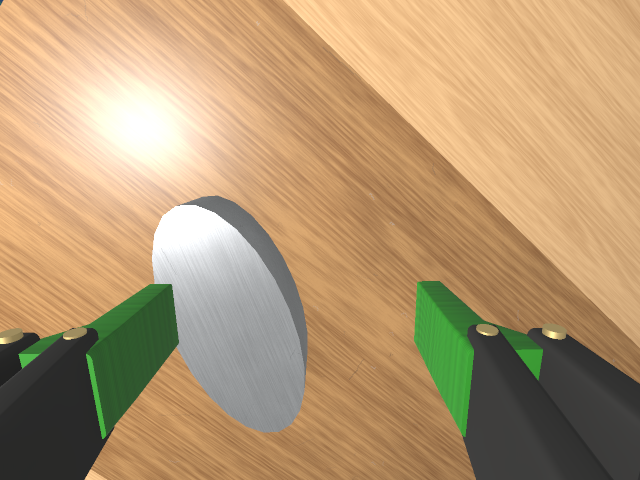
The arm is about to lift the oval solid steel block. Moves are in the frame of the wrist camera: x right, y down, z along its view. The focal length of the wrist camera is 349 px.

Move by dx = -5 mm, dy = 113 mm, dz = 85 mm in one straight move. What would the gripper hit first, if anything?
Nothing
